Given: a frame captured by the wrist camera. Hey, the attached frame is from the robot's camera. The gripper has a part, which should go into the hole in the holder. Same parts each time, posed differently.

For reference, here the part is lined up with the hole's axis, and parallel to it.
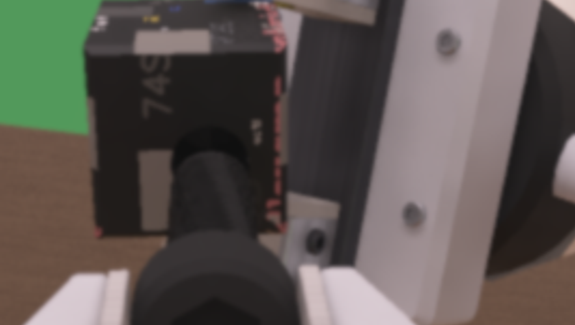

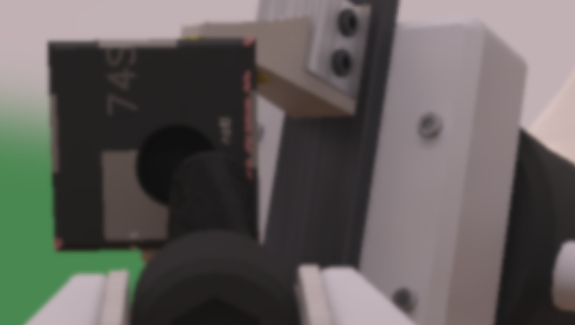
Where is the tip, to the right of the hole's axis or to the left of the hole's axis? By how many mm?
right, 5 mm
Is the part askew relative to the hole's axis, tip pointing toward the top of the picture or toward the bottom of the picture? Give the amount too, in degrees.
up, 18.1°
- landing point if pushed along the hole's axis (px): x=210, y=189
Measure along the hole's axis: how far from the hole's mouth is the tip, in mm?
Can't tell exactly from nearly end-on: probably 0 to 13 mm. A side view would settle it.

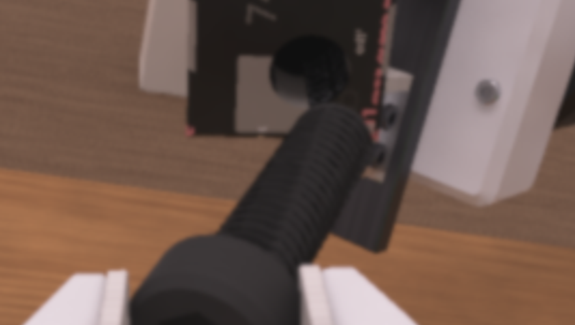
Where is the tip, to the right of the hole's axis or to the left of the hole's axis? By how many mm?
right, 2 mm
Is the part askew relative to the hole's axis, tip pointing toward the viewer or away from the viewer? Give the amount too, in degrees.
away, 5.1°
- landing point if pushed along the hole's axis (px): x=323, y=79
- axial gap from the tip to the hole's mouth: 18 mm

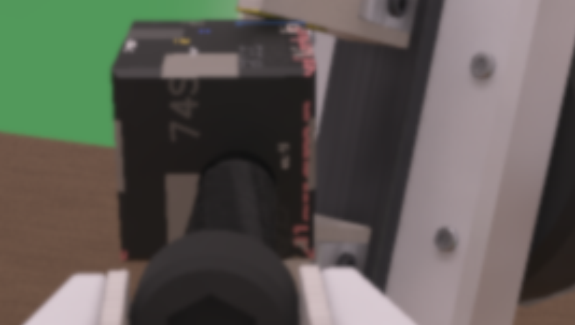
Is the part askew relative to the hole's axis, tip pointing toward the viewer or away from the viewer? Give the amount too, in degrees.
away, 1.0°
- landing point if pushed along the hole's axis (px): x=237, y=179
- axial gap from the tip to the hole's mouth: 9 mm

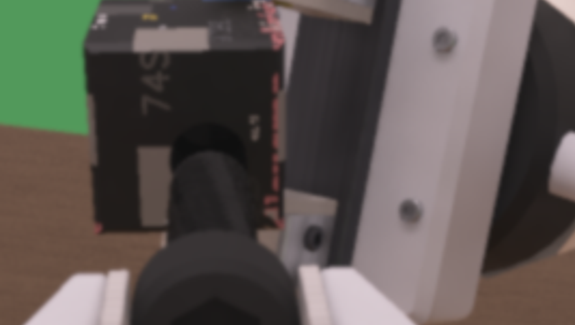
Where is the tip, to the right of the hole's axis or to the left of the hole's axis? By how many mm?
0 mm
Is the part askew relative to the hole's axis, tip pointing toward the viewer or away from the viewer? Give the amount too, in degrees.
0.0°
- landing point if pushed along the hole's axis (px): x=208, y=160
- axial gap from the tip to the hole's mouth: 13 mm

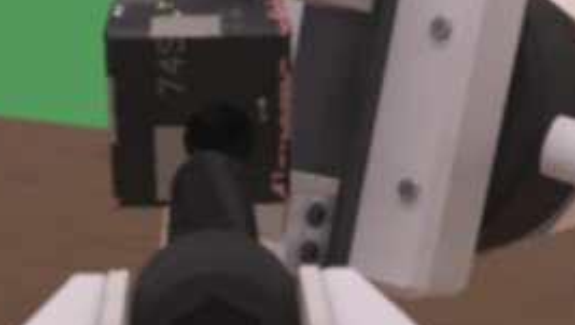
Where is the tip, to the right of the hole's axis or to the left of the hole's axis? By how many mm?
left, 2 mm
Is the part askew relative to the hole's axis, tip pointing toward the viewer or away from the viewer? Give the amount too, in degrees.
away, 0.4°
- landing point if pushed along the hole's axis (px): x=208, y=133
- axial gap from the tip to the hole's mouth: 28 mm

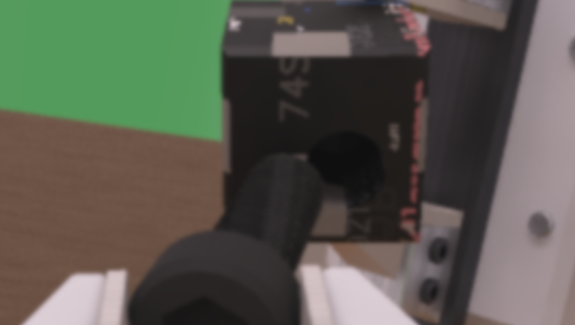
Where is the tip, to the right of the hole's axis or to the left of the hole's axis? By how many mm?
left, 9 mm
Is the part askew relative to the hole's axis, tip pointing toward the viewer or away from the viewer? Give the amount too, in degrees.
away, 1.1°
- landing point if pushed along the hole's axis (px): x=284, y=173
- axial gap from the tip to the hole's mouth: 8 mm

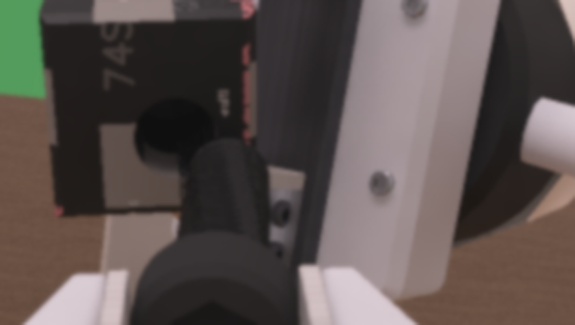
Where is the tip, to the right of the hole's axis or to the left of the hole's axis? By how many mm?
right, 7 mm
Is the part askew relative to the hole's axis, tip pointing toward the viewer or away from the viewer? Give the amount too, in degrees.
0.0°
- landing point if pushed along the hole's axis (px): x=226, y=162
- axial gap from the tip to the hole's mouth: 5 mm
